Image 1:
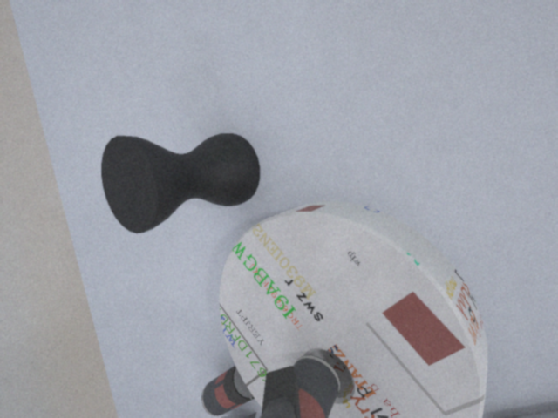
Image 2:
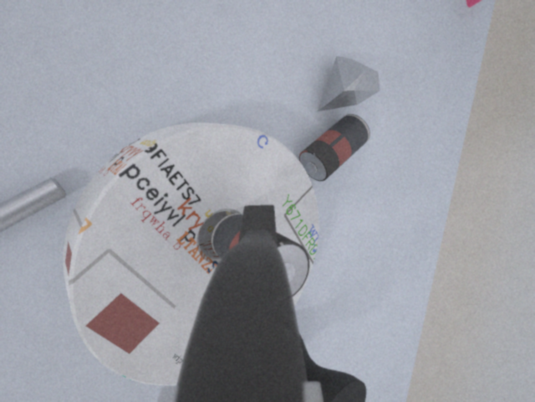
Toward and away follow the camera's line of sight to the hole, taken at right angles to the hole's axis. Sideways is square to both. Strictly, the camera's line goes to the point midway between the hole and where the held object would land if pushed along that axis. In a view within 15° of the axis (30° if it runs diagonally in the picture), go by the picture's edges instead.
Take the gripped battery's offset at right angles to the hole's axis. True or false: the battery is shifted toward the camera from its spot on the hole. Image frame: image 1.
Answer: False
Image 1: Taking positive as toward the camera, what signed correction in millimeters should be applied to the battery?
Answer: +3.0 mm
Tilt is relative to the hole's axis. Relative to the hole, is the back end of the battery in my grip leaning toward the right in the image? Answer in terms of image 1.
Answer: Yes
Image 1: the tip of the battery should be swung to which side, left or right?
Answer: right
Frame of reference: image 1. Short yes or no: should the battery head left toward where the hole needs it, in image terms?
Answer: No
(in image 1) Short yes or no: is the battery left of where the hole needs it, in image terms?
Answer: Yes
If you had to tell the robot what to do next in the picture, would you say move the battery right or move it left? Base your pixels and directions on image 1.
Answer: I'd say move it right.
